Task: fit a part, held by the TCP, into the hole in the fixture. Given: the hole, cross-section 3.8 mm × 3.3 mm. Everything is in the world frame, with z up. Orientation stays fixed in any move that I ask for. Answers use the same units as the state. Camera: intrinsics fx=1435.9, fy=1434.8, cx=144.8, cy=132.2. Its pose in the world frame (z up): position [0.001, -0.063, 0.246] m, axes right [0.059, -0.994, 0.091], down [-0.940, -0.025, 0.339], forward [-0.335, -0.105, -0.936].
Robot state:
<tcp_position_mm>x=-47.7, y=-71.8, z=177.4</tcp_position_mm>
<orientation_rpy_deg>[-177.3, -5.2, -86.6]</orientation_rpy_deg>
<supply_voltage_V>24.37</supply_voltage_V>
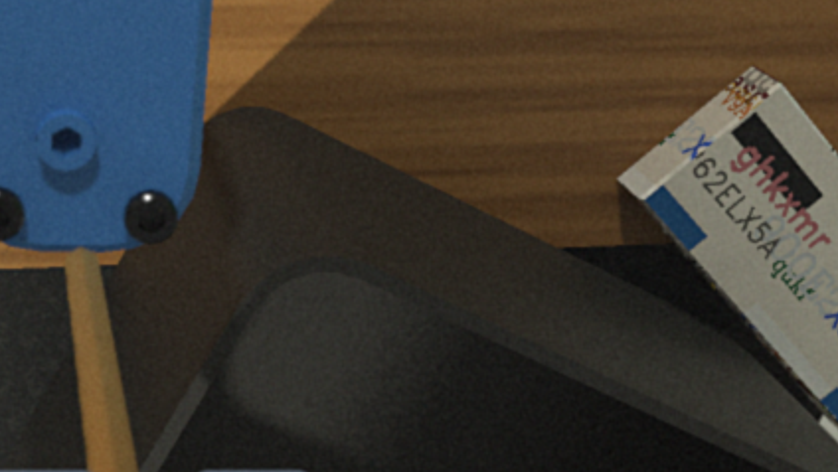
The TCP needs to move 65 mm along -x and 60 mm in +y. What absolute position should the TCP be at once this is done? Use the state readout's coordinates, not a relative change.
x=-112.7, y=-11.8, z=177.4

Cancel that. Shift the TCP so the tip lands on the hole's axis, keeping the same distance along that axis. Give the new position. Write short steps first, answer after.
Now at x=-47.7, y=-71.8, z=177.4
Move by x=0.2, y=0.1, z=0.0
x: -47.7 + 0.2 = -47.5
y: -71.8 + 0.1 = -71.7
z: 177.4 + 0.0 = 177.4
Final answer: x=-47.5, y=-71.7, z=177.4
